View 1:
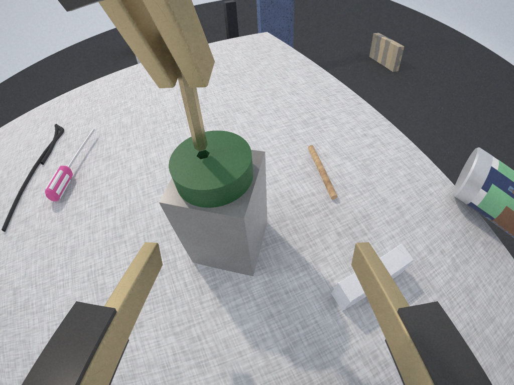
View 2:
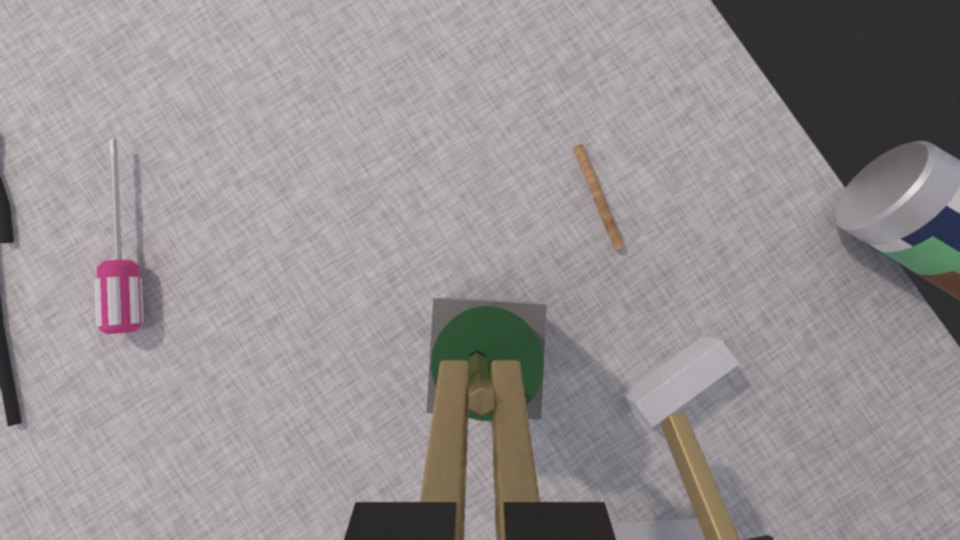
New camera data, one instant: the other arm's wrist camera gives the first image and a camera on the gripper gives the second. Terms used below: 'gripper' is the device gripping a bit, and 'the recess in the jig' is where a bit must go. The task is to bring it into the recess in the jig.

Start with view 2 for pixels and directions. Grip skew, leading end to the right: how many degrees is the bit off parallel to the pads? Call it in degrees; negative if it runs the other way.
-1
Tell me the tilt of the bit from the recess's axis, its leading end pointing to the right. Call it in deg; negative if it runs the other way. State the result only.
-1
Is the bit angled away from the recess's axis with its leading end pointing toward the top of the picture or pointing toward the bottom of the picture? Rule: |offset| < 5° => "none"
none
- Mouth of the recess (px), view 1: [203, 154]
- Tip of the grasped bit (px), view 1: [201, 147]
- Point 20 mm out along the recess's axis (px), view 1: [195, 124]
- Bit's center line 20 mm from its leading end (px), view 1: [194, 115]
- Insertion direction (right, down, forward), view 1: [0.05, 0.62, 0.78]
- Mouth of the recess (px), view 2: [477, 359]
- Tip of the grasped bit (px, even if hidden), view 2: [476, 361]
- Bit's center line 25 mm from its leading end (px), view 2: [478, 373]
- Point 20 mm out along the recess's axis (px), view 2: [476, 368]
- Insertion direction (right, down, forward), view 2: [0.00, 0.05, 1.00]
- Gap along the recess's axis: 5.2 mm
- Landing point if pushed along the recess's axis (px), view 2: [476, 359]
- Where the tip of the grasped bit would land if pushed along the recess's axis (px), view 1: [203, 154]
